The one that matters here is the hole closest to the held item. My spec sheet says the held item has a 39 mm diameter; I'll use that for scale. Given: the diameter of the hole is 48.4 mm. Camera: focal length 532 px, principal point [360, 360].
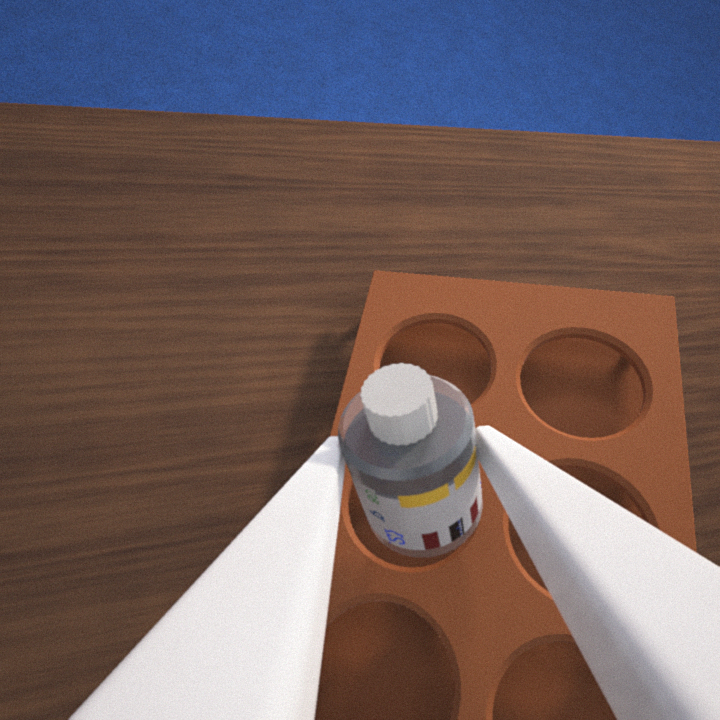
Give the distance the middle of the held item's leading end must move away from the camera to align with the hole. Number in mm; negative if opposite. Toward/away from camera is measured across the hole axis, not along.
8
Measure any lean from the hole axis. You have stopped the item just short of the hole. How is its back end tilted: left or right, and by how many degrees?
Left, 4°
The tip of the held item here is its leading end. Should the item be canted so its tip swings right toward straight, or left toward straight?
Left
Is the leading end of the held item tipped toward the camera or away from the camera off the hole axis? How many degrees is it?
toward, 16°
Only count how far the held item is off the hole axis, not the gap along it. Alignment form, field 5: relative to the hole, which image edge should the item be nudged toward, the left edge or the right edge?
Left edge
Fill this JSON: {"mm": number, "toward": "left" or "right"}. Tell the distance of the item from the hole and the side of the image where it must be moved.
{"mm": 5, "toward": "left"}
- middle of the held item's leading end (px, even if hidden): [424, 505]
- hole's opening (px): [410, 498]
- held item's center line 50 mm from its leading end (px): [400, 408]
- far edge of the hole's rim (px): [402, 438]
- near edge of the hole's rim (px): [418, 566]
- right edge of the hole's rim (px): [474, 491]
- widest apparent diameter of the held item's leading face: 103 px
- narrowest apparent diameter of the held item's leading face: 90 px
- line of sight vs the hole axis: 17°
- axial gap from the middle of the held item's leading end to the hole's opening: 17 mm
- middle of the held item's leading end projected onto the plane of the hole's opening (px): [425, 518]
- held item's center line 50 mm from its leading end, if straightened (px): [419, 450]
